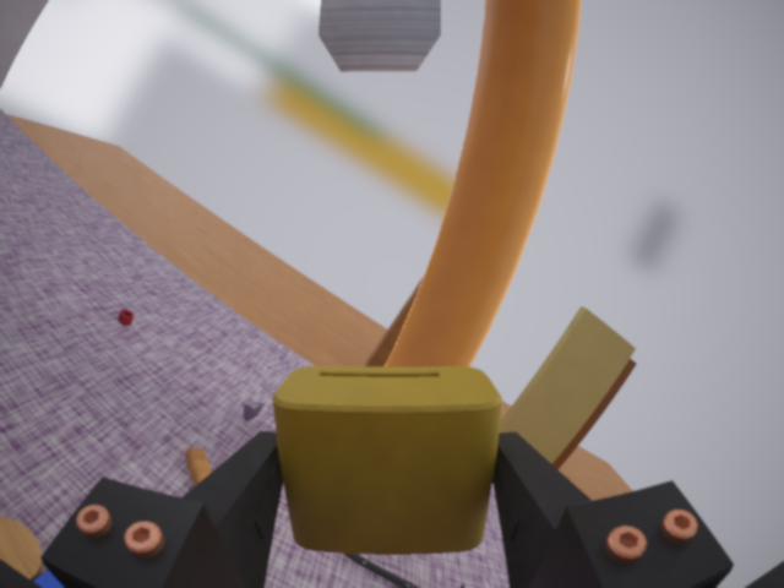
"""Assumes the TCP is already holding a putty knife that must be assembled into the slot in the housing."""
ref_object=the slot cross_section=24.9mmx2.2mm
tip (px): (378, 70)
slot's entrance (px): (378, 374)
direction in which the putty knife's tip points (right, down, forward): [-0.02, 0.96, 0.28]
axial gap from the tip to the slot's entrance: 60.3 mm
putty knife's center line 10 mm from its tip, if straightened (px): (378, 28)
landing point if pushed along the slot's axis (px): (378, 382)
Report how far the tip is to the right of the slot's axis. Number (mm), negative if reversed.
-0.1
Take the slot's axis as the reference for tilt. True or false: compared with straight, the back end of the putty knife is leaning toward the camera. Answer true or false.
true
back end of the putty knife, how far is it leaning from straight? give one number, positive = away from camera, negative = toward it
-9°
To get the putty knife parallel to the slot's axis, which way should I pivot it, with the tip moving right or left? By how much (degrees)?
right, 1 deg
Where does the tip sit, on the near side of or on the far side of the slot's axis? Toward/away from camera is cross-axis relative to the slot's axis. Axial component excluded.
near side
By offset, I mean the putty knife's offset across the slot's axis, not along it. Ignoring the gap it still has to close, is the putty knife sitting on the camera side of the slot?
Yes
